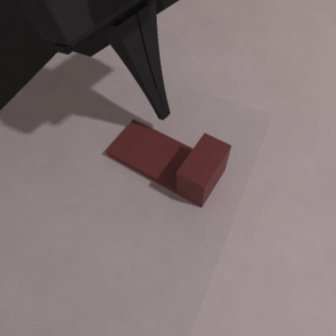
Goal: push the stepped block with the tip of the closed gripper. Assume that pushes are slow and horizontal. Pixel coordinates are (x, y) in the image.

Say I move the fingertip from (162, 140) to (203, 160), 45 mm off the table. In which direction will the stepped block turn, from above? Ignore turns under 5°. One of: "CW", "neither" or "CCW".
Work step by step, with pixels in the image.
In the image, it goes mostly right.
The center of mass is at (181, 163). Projected to the push's height, it's at (180, 149).
The push's line passes through the center of mass.
Pushing right, through the center of mass, slides it with almost no turn.
Answer: neither
